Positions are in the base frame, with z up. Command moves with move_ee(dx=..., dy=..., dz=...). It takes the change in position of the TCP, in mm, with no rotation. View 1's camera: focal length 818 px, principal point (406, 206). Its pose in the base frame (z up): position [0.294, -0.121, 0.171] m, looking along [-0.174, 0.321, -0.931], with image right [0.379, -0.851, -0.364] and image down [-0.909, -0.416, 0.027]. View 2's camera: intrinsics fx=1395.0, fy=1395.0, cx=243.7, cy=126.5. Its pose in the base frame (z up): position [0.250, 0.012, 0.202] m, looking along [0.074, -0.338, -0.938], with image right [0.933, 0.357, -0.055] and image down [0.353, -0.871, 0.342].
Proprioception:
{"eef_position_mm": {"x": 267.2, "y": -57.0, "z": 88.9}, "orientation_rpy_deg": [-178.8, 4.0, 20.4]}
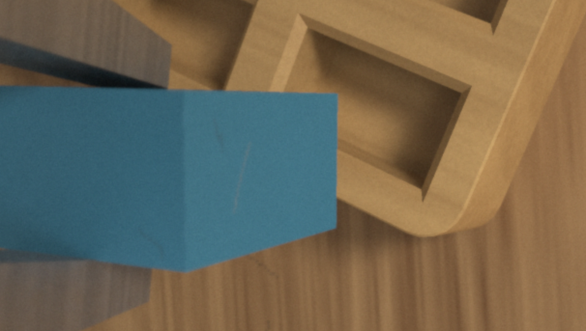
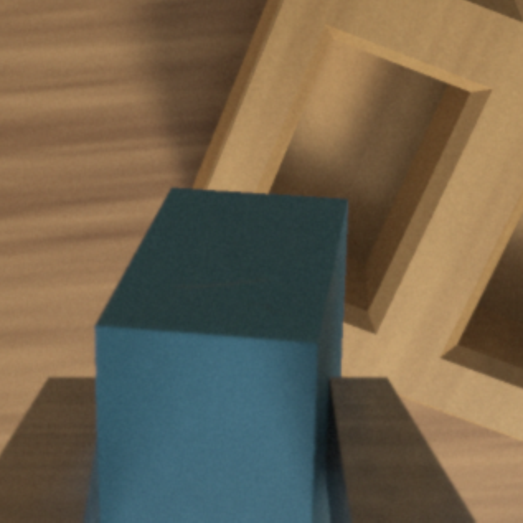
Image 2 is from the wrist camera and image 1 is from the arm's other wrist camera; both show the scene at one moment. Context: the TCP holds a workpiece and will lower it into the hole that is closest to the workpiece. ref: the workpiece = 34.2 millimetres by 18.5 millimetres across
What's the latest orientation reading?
[-178.8, 4.0, 20.4]
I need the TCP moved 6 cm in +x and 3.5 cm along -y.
move_ee(dx=60.0, dy=-35.0, dz=0.0)
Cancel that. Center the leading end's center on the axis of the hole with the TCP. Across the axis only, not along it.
move_ee(dx=10.1, dy=4.3, dz=0.0)
